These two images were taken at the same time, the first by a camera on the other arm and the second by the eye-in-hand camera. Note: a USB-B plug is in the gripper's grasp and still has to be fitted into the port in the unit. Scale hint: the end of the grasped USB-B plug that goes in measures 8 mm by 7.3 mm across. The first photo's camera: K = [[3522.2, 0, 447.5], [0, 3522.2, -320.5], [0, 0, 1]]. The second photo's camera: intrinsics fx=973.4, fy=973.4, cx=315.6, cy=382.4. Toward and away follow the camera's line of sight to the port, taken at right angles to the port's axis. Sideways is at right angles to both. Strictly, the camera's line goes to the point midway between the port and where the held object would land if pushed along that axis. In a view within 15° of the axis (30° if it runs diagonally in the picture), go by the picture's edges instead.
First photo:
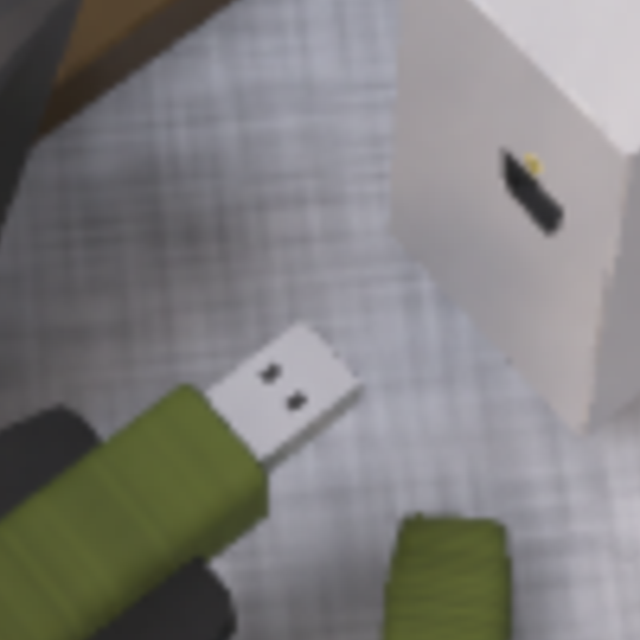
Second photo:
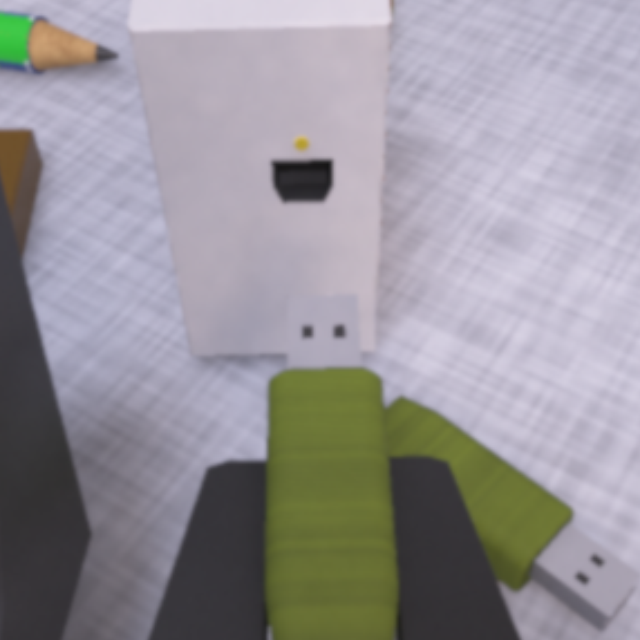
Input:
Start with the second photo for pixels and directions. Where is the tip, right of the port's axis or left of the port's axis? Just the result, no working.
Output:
Right

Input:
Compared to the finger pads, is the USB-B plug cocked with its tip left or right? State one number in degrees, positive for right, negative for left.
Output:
0

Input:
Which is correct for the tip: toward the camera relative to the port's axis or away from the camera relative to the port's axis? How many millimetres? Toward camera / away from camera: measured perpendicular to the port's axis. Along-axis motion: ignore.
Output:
Toward, 2 mm

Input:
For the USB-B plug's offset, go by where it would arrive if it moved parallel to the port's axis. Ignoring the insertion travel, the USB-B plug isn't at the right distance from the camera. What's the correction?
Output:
Move it farther from the camera.
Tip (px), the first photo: (333, 366)
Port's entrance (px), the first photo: (530, 196)
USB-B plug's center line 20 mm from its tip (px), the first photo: (157, 502)
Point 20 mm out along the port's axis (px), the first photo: (367, 322)
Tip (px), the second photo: (322, 314)
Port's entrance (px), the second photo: (303, 181)
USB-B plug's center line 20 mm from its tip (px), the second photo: (327, 458)
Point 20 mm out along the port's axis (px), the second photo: (304, 291)
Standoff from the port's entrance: 26 mm
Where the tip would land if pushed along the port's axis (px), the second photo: (318, 168)
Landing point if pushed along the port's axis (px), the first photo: (547, 200)

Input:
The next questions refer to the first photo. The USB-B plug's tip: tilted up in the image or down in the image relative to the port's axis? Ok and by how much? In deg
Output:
0 degrees

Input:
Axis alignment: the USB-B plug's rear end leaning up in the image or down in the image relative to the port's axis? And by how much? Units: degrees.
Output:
0 degrees
